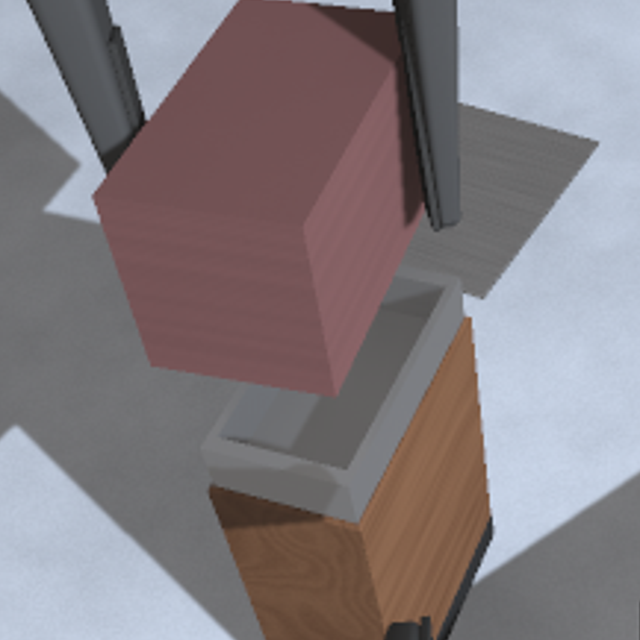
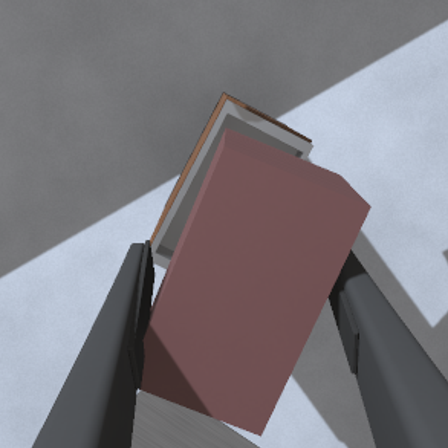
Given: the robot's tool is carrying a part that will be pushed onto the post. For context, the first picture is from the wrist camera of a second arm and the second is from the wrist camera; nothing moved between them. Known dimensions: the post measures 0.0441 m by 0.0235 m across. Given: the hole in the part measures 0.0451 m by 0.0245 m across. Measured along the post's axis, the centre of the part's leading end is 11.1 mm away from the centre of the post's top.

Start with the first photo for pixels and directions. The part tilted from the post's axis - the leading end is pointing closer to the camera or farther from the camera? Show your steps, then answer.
If it were straight, the part would be seen about 48° from end-on
It's seen about 50° from end-on
Its back end leans 50 - 48 = 2° farther from the camera, so its leading end points closer to the camera
So: closer
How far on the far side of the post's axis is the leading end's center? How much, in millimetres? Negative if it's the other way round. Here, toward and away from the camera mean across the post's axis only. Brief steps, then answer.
Leading end at [303, 271], post at [336, 358]
Gap along the axis ≈ 11.1 mm
Pushed straight on, it lands at [316, 324]
Its miss has a component of 38.0 px farther from the camera
Scale that way ≈ 4.62 px/mm
Offset = 38.0 / 4.62 = 8.2 mm
So: 8.2
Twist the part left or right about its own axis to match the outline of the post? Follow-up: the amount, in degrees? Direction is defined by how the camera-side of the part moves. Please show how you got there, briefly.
Across its leading end, its midline runs from [218, 258] to [391, 284]
Matched to the post, that would run from [222, 253] to [388, 289]
So it's rolled about 5° right
So: left, 5°
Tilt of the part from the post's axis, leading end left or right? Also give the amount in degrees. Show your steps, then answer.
Leading end at [303, 271]
20 mm back along its center line: [281, 158]
If it were straight, that would be at [277, 162]
The difference has a component of 3.9 px right
At about 7.4 px/mm, that's 3.9 / 7.4 = 0.5 mm
Its back end leans asin(0.5 / 20) = 1° that way, so its leading end points left
So: left, 1°
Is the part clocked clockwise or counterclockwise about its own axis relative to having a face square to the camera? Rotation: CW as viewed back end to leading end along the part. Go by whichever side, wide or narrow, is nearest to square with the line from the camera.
clockwise
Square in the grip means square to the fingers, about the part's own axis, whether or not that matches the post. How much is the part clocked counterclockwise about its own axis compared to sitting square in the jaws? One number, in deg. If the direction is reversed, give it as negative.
-27
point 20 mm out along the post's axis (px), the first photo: [314, 260]
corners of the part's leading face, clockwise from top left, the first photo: [276, 164], [437, 186], [336, 399], [151, 367]
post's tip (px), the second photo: [228, 203]
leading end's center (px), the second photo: [240, 247]
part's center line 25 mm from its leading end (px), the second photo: [243, 289]
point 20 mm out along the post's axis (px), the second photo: [229, 222]
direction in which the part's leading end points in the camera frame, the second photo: [0.02, -0.19, 0.98]
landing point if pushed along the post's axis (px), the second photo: [239, 234]
